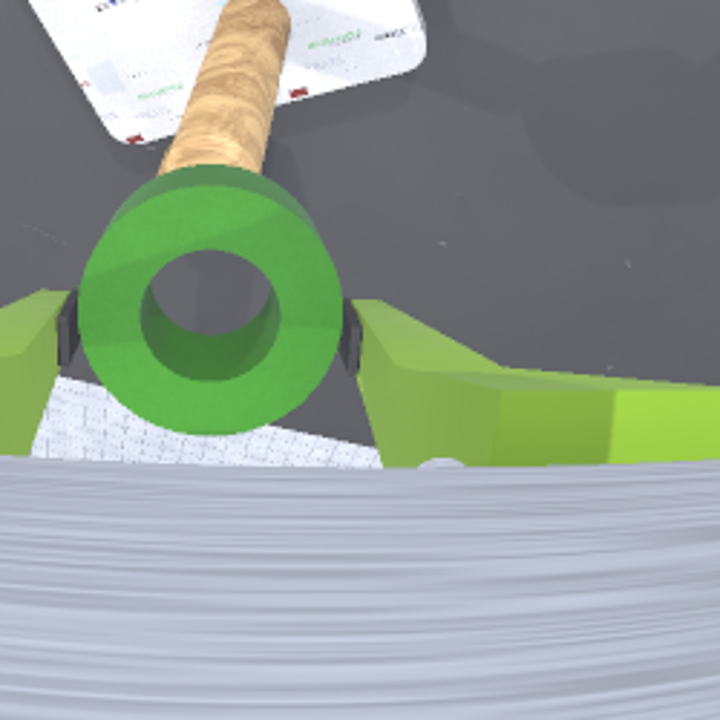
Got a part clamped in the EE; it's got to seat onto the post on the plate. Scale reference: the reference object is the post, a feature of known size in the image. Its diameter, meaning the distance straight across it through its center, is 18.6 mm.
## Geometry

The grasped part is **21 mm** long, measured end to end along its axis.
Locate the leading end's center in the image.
(211, 278)
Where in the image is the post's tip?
(210, 179)
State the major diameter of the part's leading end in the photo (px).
229 px
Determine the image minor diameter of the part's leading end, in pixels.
219 px
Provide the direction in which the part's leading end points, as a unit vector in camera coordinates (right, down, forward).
[0.01, -0.32, 0.95]
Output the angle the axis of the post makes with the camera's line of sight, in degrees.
39.5°
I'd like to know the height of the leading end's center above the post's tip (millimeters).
21.3 mm
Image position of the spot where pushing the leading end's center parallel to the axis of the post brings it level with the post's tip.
(229, 203)
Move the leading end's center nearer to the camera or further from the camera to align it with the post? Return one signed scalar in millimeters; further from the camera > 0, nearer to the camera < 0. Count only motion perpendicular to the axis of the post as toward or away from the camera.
-4.5
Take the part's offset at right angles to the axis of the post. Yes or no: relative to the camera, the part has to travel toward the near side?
Yes
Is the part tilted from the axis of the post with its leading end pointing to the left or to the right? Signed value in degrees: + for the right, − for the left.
-2.8
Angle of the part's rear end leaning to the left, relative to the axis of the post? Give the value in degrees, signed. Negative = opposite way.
-2.8
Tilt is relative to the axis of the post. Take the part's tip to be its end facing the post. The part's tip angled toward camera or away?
away
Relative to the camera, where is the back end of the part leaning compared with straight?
Toward the camera
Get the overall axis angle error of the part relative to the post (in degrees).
29.9°
